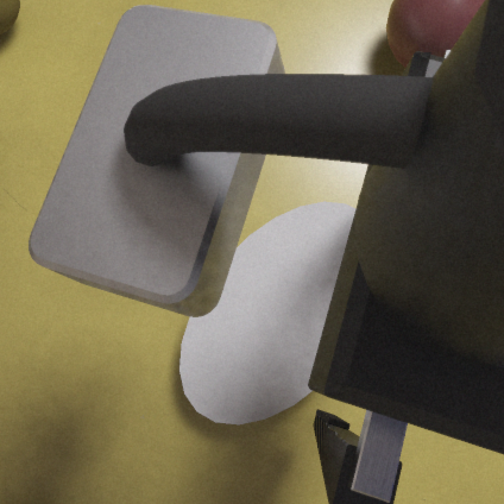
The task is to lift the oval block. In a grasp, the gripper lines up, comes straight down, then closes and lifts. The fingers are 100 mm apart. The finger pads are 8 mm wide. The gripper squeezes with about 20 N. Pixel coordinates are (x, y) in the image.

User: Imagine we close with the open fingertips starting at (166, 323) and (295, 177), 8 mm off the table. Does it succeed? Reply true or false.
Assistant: false
